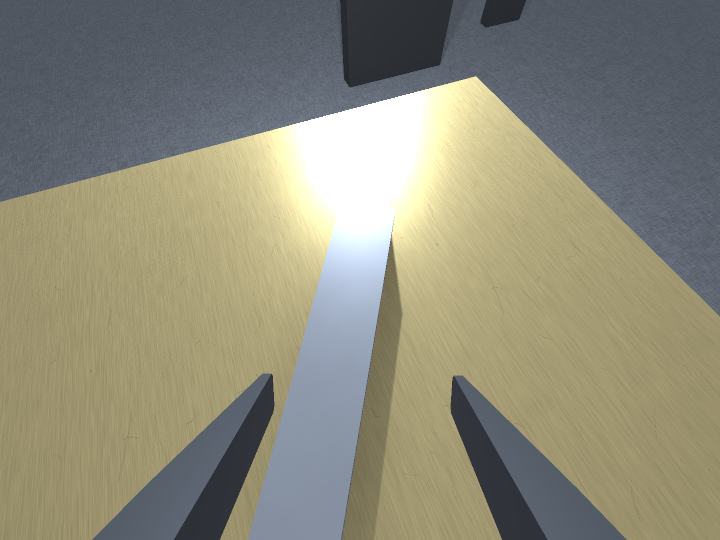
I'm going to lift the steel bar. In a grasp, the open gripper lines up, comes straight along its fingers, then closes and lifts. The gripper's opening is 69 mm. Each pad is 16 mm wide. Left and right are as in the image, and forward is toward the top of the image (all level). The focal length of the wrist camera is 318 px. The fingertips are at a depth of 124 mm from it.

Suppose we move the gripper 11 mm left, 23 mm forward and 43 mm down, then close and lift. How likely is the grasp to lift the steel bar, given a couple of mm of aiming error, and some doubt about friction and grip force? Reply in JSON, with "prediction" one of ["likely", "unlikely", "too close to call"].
{"prediction": "unlikely"}
